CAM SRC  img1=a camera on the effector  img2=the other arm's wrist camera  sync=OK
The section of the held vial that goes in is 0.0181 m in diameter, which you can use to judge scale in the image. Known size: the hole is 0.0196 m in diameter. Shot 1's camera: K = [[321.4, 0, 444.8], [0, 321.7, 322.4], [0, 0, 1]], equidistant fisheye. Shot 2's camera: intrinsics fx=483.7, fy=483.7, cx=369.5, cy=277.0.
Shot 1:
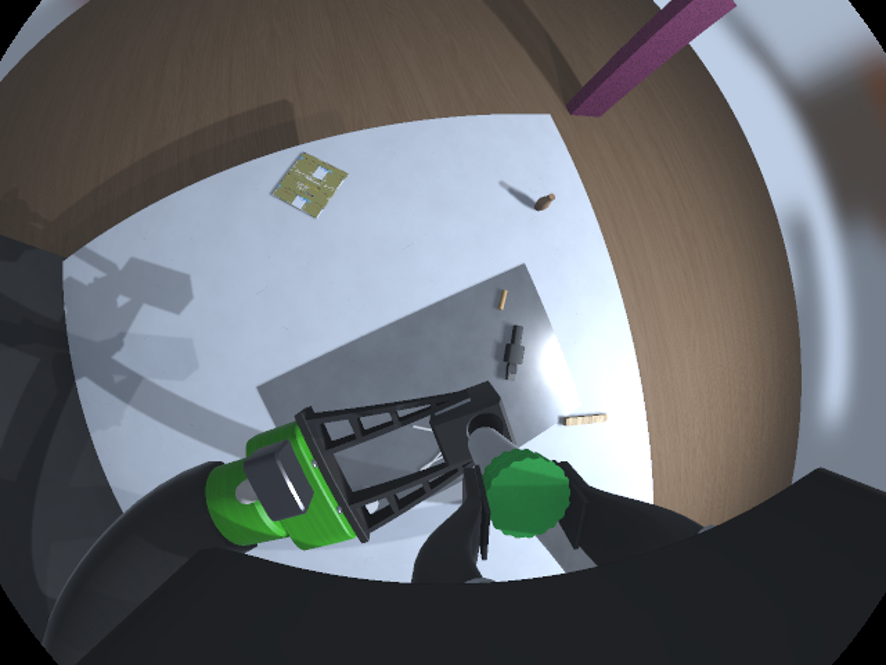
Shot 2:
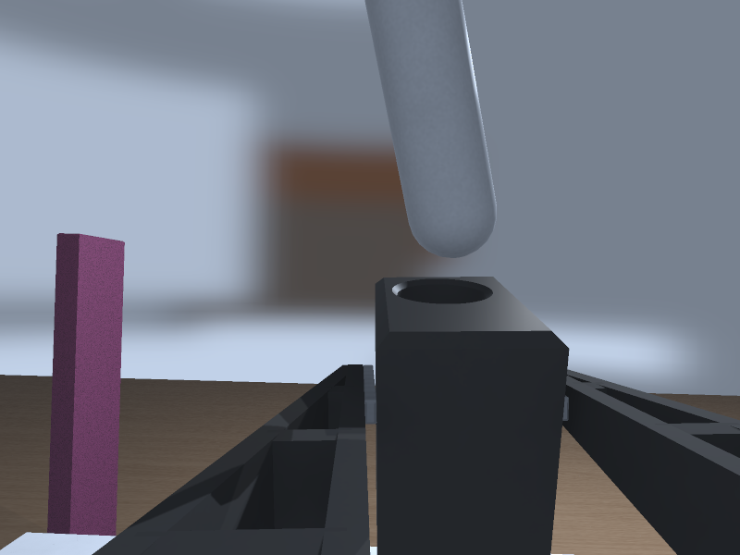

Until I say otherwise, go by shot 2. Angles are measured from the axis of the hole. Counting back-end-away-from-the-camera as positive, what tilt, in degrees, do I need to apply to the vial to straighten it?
-2 degrees

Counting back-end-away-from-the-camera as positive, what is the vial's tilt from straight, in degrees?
2 degrees

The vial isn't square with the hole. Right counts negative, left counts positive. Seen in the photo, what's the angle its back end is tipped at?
12°

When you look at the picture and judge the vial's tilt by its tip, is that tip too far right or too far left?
The tip is too far right.

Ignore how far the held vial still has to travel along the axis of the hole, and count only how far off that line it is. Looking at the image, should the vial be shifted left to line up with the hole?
Yes

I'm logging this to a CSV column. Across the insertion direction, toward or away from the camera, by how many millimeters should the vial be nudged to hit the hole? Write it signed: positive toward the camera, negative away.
-2.7
